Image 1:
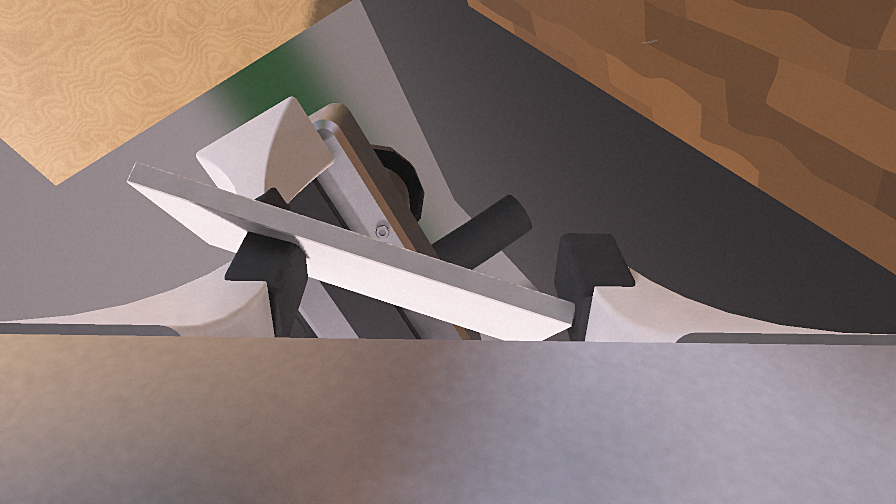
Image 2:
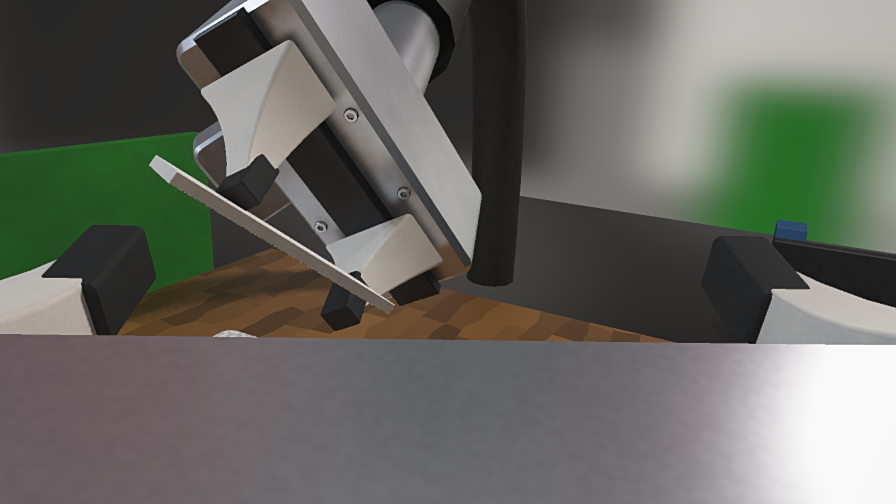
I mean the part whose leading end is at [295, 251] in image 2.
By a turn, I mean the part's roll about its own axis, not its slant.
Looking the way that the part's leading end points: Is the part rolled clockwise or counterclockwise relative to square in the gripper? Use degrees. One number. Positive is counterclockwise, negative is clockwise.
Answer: -17.2
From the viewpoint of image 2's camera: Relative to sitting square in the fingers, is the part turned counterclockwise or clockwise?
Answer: counterclockwise
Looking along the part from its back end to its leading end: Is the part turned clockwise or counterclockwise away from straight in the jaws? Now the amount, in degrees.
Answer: clockwise, 17.2 degrees
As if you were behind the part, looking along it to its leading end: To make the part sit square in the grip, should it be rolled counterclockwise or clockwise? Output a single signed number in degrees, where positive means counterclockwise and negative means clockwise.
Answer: 17.2
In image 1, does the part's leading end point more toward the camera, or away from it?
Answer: away
